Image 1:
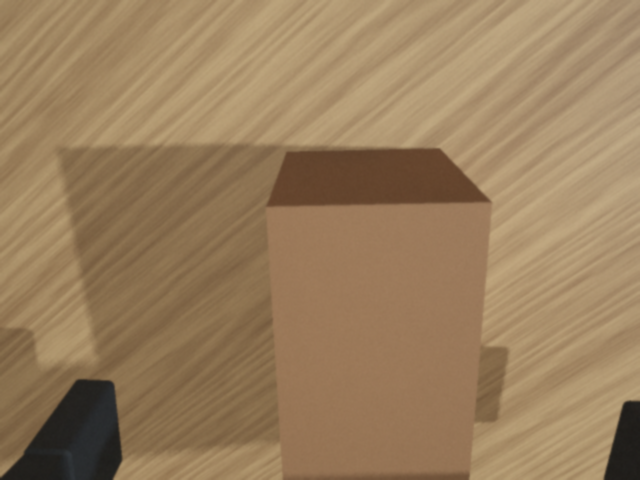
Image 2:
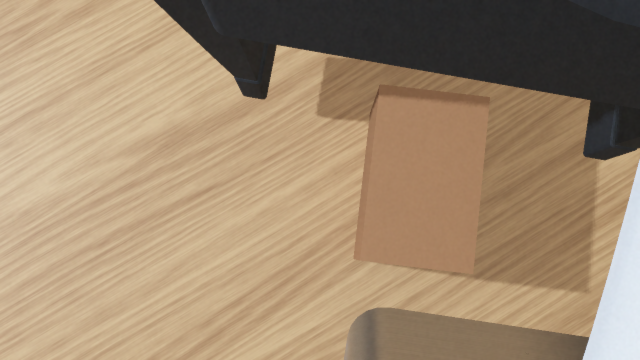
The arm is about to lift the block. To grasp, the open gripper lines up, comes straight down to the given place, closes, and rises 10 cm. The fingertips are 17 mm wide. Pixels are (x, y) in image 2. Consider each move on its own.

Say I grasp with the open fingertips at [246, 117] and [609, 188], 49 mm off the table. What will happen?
The fingers miss it, and close on air.

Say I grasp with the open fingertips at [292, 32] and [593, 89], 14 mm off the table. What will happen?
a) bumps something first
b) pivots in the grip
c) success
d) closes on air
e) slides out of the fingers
d

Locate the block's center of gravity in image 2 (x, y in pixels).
[416, 184]

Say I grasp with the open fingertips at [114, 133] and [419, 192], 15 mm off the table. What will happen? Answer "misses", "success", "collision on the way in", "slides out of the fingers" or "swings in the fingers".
collision on the way in

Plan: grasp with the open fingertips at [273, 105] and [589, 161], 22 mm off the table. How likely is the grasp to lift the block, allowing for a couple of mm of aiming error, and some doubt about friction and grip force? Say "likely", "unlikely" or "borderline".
likely
